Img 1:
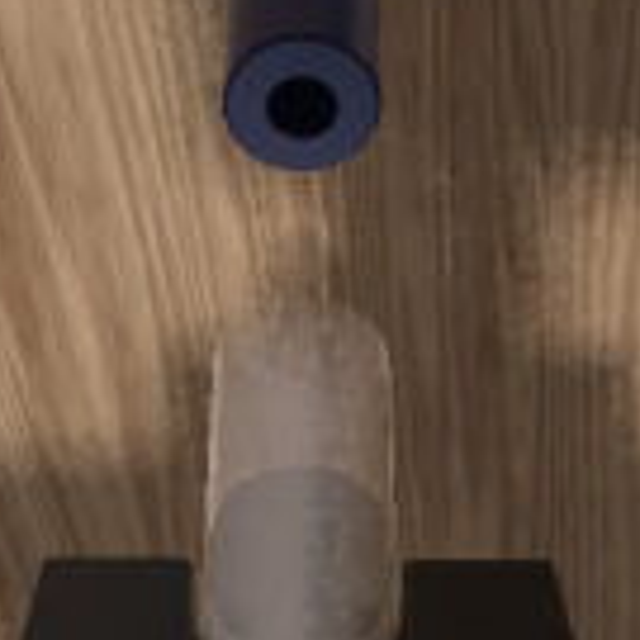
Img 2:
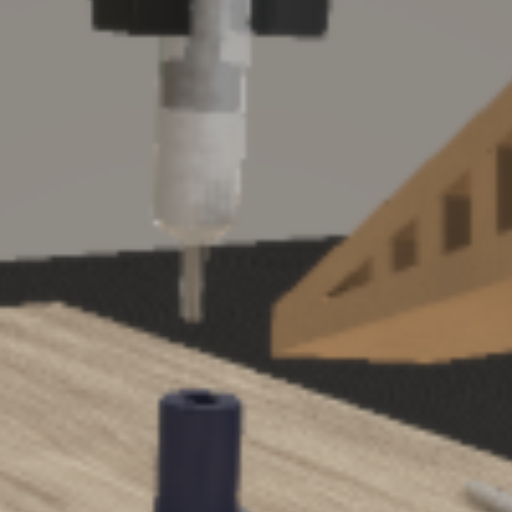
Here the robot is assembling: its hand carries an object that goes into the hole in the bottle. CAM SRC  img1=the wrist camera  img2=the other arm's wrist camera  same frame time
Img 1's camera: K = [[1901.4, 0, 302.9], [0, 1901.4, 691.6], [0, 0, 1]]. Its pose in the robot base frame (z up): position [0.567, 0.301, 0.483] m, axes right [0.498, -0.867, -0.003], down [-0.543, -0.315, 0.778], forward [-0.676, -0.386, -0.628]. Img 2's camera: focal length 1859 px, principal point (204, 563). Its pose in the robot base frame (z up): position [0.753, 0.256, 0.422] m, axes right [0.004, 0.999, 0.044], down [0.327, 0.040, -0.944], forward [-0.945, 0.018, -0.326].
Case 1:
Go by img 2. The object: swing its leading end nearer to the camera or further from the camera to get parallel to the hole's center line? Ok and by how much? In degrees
0 degrees
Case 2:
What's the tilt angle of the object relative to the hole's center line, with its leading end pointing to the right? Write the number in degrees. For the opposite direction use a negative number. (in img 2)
0
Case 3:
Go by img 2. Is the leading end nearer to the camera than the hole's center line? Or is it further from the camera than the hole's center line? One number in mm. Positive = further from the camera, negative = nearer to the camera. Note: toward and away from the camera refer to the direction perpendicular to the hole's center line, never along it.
3
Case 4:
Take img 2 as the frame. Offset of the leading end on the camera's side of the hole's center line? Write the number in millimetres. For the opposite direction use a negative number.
-3
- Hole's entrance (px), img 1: (301, 107)
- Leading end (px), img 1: (302, 240)
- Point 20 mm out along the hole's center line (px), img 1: (300, 276)
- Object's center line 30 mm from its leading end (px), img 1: (300, 533)
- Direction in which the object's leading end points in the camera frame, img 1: [0.01, -0.77, 0.63]
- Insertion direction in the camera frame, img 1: [0.00, -0.78, 0.63]
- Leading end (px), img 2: (190, 318)
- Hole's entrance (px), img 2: (201, 399)
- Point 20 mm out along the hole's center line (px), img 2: (207, 260)
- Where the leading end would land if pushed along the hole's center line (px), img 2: (187, 392)
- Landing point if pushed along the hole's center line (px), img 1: (303, 151)
